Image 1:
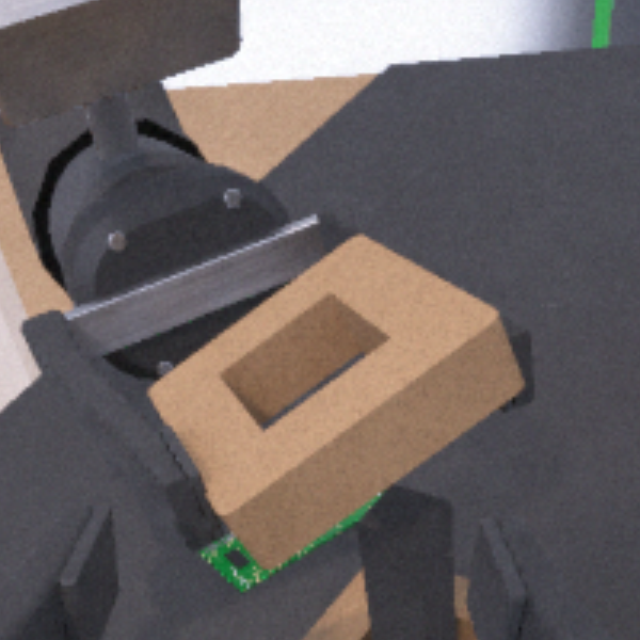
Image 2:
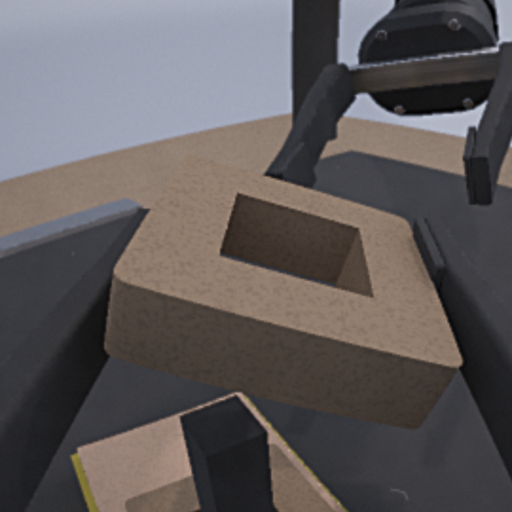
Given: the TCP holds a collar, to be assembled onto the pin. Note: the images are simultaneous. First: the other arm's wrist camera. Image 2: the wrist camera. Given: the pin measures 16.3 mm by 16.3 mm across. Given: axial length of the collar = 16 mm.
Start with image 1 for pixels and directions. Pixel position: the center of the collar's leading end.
(334, 416)

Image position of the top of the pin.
(404, 512)

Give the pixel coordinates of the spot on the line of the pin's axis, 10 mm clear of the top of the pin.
(401, 478)

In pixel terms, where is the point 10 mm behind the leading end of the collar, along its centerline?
(311, 379)

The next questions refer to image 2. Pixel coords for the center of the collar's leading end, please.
(276, 303)

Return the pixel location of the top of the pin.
(222, 423)

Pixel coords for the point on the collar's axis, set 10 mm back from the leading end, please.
(290, 263)

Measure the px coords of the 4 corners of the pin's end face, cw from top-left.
(179, 415), (236, 394), (267, 431), (205, 457)

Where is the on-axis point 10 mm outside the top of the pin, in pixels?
(217, 393)

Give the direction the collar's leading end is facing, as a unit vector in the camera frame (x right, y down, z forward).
[-0.29, 0.84, 0.46]

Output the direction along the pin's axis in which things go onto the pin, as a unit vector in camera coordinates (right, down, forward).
[0.03, 0.91, 0.41]

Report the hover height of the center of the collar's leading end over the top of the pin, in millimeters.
33

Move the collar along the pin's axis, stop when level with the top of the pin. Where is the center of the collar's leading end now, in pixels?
(281, 419)

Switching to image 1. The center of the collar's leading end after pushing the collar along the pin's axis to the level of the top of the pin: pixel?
(351, 538)

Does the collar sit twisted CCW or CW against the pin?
It sits twisted 32° CW.

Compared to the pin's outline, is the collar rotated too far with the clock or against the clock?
with

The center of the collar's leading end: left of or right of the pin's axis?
left

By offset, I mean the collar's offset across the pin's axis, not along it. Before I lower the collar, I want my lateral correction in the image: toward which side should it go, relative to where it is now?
The right.

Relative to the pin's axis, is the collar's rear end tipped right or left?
left

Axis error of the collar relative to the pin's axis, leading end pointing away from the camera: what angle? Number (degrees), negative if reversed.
+4

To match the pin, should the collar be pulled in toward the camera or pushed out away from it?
Pushed out

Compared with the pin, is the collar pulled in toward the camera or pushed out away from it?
Pulled in

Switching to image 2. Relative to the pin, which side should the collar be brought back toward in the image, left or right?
Left
